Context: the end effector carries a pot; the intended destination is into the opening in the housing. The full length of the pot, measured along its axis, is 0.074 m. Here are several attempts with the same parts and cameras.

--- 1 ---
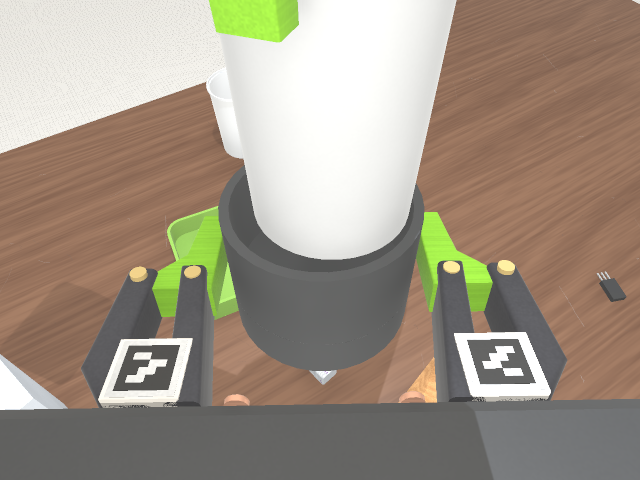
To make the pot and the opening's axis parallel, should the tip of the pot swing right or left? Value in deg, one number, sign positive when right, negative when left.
0

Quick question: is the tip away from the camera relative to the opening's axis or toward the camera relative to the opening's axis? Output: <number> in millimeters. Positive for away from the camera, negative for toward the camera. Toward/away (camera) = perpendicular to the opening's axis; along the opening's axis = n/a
-1.9

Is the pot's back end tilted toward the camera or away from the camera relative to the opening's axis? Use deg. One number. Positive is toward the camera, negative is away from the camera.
0

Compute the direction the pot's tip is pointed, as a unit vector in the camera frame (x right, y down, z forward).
[0.01, 0.69, 0.73]

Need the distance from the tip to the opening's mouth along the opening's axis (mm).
1.7 mm

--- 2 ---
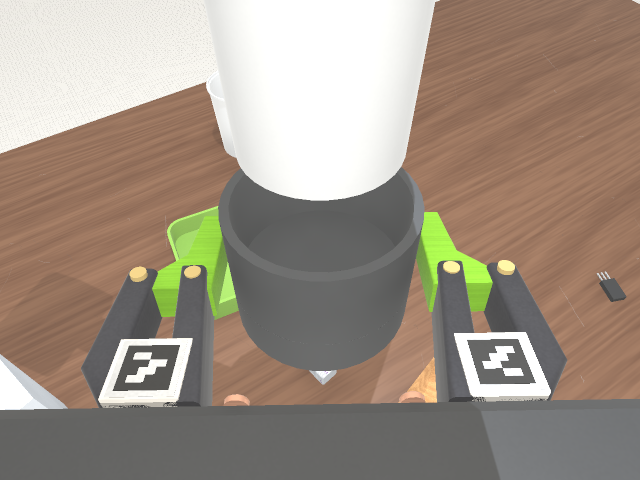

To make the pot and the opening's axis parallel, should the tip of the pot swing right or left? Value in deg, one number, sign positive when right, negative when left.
0

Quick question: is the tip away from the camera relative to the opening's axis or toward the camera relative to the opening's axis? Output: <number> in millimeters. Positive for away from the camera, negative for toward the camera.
0.0

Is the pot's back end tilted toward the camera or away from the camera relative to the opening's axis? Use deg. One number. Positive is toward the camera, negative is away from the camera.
0

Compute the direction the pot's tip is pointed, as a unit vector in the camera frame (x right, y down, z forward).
[0.01, 0.69, 0.73]

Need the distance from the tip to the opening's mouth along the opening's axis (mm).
20.8 mm

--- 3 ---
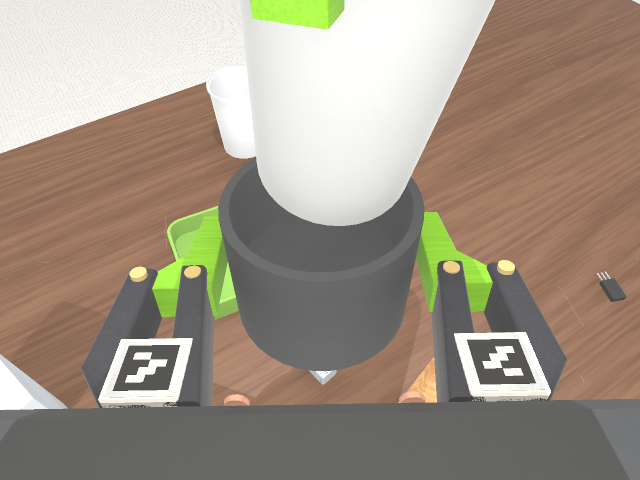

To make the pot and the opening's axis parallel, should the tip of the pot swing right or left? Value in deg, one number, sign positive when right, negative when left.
5

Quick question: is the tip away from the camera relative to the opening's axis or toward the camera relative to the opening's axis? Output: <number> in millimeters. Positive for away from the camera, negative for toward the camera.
8.7

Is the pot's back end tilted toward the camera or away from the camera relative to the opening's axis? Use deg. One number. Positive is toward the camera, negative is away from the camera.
15

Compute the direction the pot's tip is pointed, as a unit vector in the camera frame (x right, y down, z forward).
[-0.08, 0.48, 0.87]

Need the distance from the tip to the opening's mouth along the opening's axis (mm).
8.6 mm
